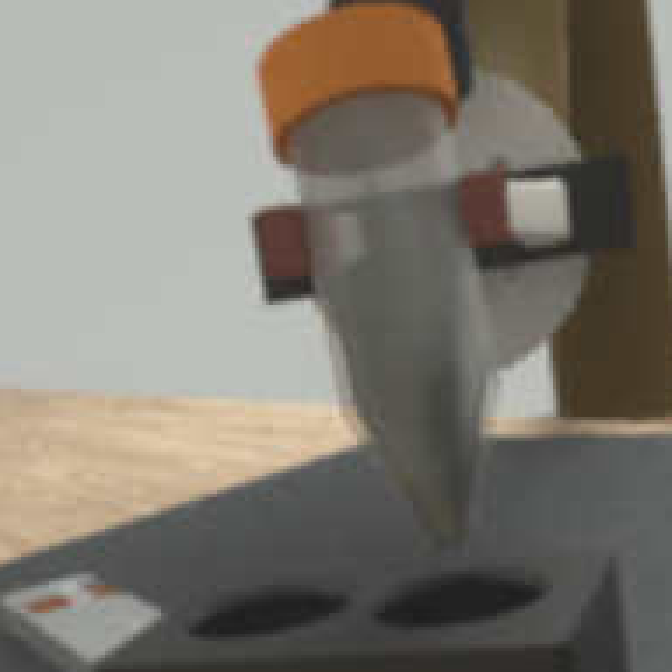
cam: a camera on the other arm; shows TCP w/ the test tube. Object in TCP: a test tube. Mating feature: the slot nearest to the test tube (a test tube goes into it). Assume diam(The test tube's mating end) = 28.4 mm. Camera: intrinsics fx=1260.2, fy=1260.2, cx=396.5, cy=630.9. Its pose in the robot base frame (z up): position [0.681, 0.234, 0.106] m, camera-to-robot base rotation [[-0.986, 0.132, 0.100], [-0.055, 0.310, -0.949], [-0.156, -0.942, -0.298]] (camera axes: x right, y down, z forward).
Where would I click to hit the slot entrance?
(456, 596)

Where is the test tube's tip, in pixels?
(451, 541)

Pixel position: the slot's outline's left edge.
(373, 608)

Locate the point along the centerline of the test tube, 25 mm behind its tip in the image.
(422, 404)

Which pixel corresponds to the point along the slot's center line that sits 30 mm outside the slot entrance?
(431, 429)

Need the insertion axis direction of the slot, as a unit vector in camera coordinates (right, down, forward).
[0.16, 0.94, 0.30]

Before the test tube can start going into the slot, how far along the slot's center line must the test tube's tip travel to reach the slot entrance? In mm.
10 mm

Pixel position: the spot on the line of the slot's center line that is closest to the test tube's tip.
(448, 542)

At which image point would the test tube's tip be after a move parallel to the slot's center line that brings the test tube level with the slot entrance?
(459, 595)

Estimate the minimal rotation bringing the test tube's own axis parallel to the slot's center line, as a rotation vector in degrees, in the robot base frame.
[-20, -4, 0]

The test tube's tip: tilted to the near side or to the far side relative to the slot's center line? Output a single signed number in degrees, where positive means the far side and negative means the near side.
-20

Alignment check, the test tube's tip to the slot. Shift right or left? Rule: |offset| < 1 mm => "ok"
ok

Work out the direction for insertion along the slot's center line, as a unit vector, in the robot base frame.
[0.00, 0.00, -1.00]

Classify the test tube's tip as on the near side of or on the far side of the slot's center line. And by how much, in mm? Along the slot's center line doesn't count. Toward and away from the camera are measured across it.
Unclear from this view: probably between 8 mm to the near side and 2 mm to the far side. A closer look or another angle would help.

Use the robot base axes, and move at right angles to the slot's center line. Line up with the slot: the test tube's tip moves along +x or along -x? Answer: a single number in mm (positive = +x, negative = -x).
0

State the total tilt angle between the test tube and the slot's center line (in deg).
21°
